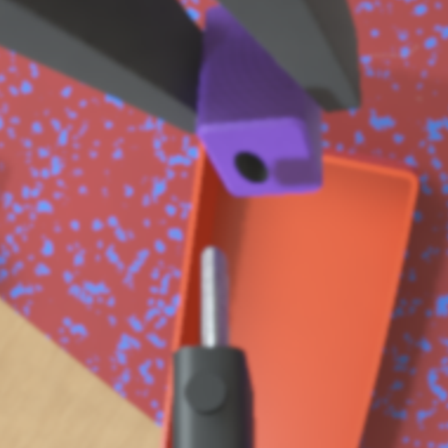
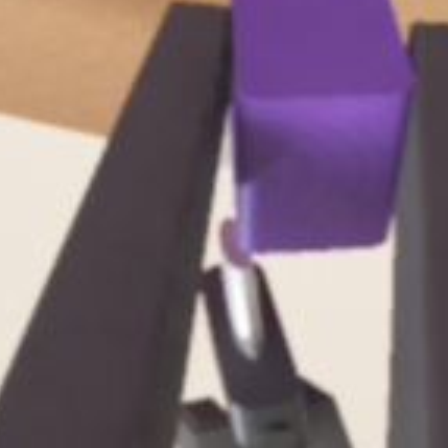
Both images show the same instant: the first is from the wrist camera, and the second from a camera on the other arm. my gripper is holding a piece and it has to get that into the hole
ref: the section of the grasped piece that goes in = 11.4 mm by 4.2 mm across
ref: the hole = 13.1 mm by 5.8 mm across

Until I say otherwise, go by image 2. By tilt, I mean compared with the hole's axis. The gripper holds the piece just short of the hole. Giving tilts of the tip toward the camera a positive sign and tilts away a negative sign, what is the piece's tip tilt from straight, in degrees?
-4°
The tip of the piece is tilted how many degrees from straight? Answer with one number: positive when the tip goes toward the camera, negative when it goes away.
-4°
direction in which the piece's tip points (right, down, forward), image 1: [0.00, -0.91, 0.41]
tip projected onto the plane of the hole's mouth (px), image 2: (234, 162)
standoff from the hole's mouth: 17 mm
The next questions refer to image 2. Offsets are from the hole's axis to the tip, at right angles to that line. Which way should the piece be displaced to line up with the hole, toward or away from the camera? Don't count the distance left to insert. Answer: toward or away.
toward
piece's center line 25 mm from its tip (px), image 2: (250, 347)
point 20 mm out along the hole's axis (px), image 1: (247, 276)
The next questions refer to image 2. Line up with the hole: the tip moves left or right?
right
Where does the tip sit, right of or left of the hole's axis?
left
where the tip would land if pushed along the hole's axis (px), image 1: (220, 174)
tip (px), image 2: (234, 242)
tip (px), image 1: (215, 261)
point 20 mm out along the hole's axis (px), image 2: (278, 264)
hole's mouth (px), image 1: (251, 168)
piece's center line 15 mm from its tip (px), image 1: (216, 344)
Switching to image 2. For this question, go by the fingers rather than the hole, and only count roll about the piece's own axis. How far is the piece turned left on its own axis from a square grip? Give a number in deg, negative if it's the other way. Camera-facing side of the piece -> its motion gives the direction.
7
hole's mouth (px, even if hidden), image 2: (283, 169)
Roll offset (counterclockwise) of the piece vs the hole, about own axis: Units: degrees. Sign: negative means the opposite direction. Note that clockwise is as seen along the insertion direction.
-9
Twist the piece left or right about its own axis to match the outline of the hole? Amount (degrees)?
9 degrees left
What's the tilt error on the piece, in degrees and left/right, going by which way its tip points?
6° left
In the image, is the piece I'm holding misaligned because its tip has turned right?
No
